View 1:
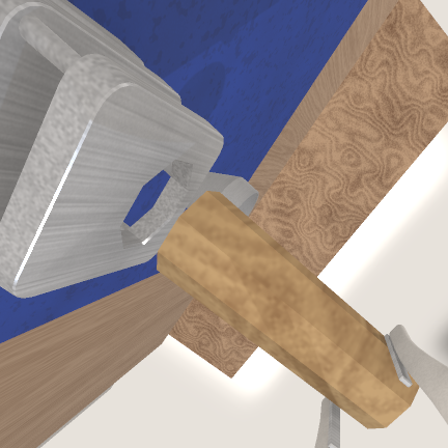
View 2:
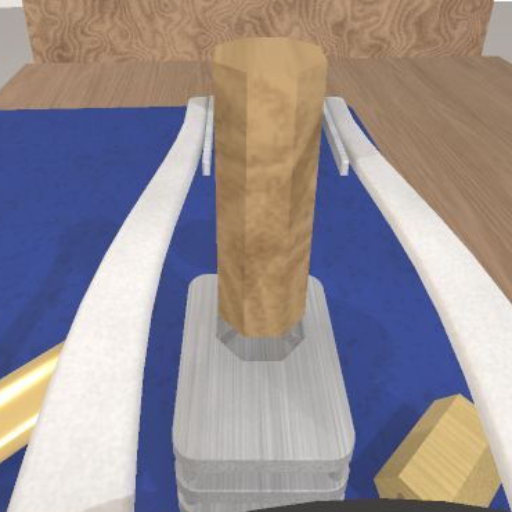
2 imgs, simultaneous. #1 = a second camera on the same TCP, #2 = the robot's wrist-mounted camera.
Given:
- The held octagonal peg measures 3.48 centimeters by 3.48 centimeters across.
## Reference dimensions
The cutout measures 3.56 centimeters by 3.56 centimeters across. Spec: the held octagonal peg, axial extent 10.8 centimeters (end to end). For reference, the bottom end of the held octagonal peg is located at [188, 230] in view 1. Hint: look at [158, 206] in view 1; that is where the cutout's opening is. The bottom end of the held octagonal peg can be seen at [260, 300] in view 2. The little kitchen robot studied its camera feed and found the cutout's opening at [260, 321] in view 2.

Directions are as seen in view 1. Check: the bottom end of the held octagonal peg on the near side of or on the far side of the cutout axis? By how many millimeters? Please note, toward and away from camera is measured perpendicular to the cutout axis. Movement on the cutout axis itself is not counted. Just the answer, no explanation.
0.0 mm
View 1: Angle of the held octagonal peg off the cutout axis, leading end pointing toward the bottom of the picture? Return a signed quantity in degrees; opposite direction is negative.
0.0
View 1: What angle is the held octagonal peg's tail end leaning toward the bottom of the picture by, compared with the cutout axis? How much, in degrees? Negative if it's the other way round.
0.0
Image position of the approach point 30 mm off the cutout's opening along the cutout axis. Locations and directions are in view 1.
[227, 262]
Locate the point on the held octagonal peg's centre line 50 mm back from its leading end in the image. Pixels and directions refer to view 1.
[293, 315]
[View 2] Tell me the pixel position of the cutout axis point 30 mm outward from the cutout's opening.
[261, 269]
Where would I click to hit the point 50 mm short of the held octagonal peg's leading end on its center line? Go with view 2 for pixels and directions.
[263, 203]
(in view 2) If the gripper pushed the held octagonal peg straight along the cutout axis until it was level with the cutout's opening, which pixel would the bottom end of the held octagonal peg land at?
[260, 321]
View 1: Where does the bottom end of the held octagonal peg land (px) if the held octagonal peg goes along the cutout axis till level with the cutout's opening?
[158, 206]
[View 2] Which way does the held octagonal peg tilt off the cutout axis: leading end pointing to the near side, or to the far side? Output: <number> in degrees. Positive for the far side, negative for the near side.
0.0
